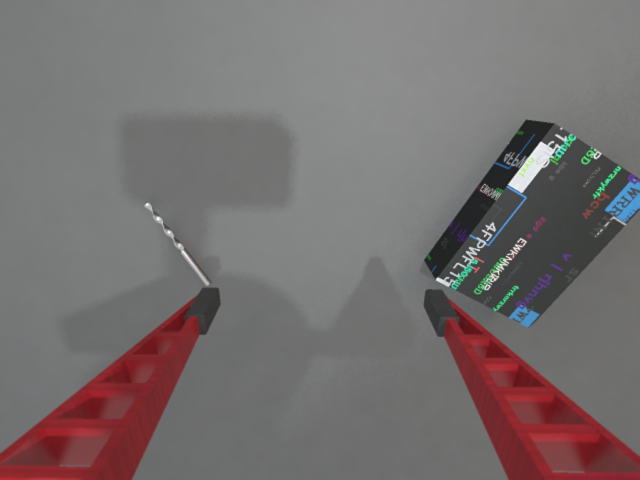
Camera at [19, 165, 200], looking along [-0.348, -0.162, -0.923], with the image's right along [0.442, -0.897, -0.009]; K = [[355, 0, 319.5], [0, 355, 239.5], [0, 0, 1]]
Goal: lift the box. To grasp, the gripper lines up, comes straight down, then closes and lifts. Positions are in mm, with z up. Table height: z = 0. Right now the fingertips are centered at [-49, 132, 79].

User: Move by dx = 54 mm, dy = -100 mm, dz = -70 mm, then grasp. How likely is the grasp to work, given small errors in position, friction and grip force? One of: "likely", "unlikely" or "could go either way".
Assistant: unlikely

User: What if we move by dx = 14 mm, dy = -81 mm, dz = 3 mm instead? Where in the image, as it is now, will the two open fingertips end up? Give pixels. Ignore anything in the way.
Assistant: [415, 350] and [612, 351]

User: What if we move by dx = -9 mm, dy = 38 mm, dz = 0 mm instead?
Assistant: [121, 277] and [328, 279]

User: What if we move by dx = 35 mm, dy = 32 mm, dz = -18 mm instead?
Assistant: [187, 173] and [391, 174]

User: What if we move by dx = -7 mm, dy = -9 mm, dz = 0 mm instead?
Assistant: [235, 317] and [433, 319]

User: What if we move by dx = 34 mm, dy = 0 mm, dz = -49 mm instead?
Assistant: [271, 189] and [435, 190]

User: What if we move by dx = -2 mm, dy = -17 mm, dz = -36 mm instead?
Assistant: [269, 273] and [431, 274]

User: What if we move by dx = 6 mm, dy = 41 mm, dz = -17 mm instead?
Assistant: [143, 225] and [337, 226]

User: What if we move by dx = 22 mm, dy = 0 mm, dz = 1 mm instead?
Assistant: [239, 253] and [456, 254]
